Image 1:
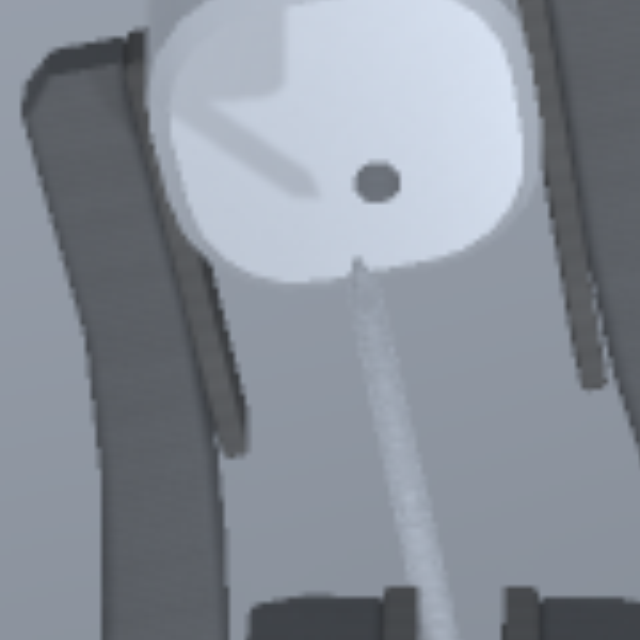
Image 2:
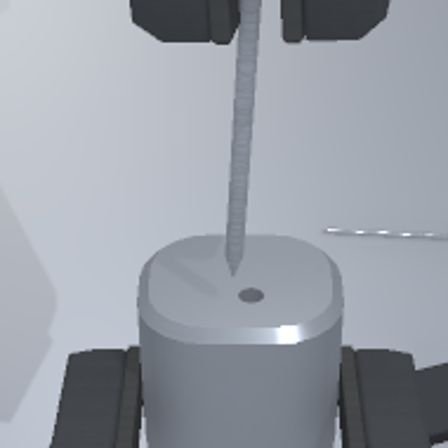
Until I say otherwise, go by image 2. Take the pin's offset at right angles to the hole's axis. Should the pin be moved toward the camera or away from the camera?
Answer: away from the camera
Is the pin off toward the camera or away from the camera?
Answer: toward the camera
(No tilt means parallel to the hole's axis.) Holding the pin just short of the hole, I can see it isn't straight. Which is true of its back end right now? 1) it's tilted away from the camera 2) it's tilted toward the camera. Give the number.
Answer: 2
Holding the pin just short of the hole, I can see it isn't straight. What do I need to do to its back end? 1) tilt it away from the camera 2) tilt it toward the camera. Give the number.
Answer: 1
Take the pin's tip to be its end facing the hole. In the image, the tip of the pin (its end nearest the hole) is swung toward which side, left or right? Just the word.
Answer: left
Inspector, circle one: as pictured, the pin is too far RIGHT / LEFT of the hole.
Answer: Left
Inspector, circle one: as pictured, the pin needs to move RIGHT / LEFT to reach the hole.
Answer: Right
